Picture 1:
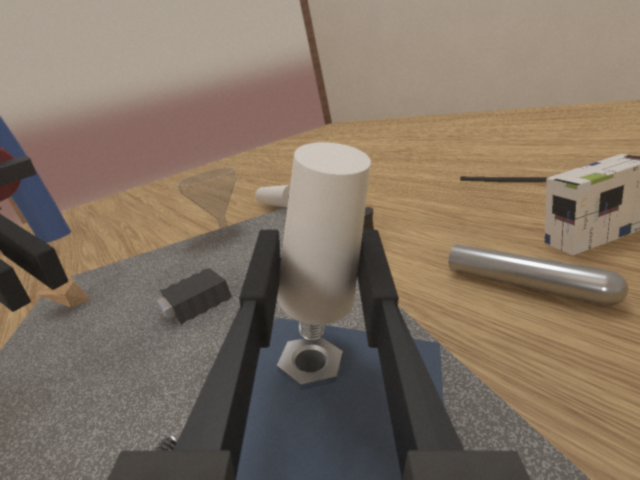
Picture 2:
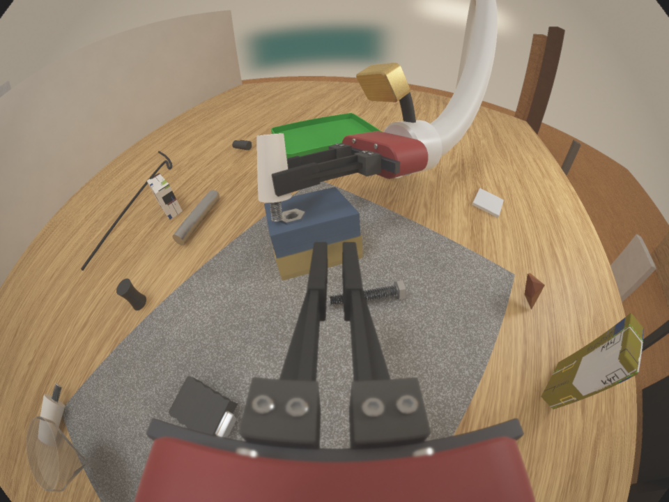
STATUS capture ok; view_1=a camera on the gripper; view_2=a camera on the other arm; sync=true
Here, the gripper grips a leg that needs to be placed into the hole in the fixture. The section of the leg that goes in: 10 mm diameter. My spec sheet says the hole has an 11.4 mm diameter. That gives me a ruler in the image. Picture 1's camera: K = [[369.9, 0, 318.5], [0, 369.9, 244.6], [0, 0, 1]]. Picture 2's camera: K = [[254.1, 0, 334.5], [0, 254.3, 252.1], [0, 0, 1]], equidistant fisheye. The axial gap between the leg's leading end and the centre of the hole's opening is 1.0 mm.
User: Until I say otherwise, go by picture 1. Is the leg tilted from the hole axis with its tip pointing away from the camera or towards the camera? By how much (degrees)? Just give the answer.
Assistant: away, 9 degrees

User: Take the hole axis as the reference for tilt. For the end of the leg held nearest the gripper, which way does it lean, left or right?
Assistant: right

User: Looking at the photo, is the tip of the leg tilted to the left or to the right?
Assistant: To the left.

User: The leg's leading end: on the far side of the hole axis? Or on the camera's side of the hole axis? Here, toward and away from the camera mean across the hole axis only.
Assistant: far side

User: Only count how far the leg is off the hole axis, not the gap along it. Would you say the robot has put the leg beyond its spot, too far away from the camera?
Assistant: Yes
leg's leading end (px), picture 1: [311, 330]
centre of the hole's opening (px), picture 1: [310, 358]
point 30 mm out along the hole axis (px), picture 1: [309, 289]
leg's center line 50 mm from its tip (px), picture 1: [324, 225]
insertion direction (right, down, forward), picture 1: [0.00, 0.89, 0.46]
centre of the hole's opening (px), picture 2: [291, 215]
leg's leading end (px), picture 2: [277, 219]
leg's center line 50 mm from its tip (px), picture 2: [272, 162]
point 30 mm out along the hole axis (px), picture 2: [285, 183]
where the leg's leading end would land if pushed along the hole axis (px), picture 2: [277, 220]
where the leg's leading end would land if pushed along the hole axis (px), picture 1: [311, 332]

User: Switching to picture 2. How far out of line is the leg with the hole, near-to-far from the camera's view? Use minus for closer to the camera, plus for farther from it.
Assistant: -3.7 mm

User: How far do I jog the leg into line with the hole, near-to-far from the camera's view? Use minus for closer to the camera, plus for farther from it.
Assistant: +3.7 mm

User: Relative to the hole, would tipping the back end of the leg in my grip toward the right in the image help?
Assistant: No

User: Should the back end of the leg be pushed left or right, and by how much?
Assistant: Left, 7°

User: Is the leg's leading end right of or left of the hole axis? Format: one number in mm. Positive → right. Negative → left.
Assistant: -13.1

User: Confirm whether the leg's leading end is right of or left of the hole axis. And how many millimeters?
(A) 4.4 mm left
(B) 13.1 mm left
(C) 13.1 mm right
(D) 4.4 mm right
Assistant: B
